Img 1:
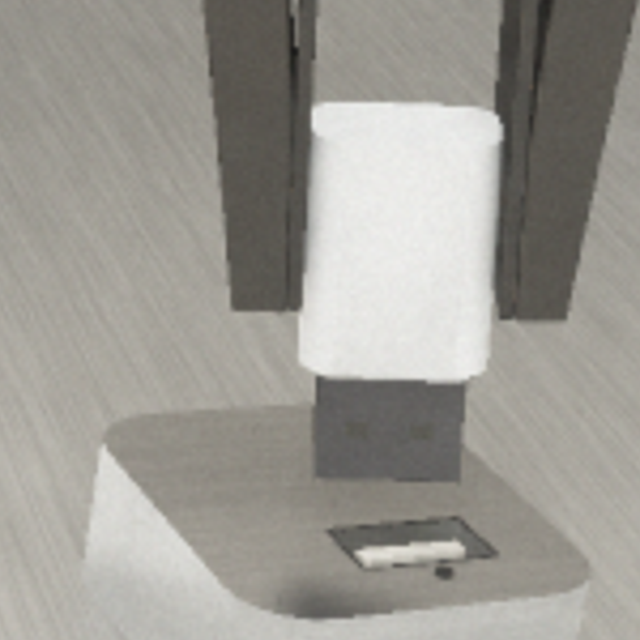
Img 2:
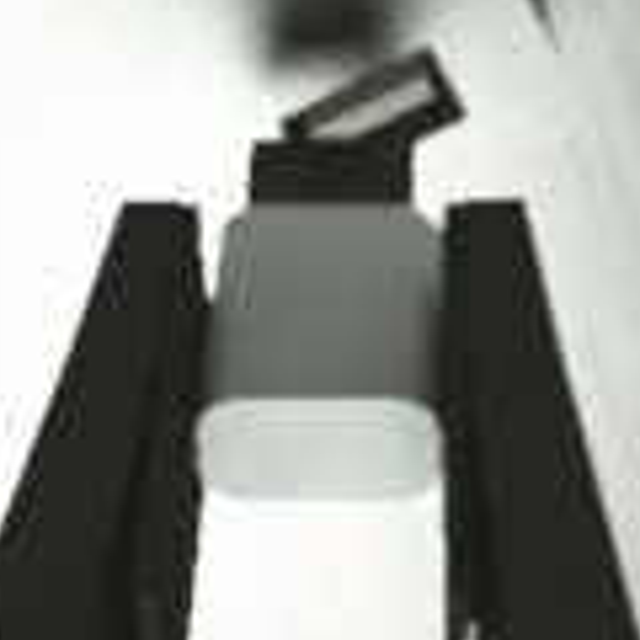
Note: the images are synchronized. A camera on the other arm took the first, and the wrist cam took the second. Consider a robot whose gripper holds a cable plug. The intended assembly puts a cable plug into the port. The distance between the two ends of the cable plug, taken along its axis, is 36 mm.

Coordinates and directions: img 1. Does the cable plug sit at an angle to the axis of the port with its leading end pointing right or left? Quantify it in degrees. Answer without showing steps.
right, 6°
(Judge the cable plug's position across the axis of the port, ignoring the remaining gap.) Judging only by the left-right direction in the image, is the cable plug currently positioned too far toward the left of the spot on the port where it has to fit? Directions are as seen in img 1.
Yes
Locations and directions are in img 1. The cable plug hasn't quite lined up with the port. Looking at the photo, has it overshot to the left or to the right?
It has overshot to the left.
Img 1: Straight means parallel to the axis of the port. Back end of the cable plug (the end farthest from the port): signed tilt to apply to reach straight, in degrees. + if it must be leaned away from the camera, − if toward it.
4°
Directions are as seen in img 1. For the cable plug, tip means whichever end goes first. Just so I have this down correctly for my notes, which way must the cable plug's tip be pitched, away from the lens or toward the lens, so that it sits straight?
Toward
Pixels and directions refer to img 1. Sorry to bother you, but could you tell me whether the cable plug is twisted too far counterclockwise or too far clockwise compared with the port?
Clockwise
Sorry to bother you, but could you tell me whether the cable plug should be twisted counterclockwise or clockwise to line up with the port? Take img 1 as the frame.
Counterclockwise
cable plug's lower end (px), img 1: [385, 464]
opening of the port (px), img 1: [412, 543]
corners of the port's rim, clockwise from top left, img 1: [330, 531], [457, 520], [493, 554], [365, 567]
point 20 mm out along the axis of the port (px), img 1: [448, 357]
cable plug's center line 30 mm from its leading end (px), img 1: [403, 180]
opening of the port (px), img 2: [372, 119]
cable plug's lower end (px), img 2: [333, 168]
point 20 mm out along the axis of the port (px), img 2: [396, 246]
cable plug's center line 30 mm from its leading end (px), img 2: [321, 401]
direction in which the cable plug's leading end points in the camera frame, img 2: [0.00, -0.61, 0.79]
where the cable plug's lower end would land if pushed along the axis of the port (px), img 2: [326, 120]
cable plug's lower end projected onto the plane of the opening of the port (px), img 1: [371, 537]
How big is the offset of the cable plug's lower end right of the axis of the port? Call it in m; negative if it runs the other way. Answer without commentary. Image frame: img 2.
-0.0040
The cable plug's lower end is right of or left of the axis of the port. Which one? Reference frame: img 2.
left
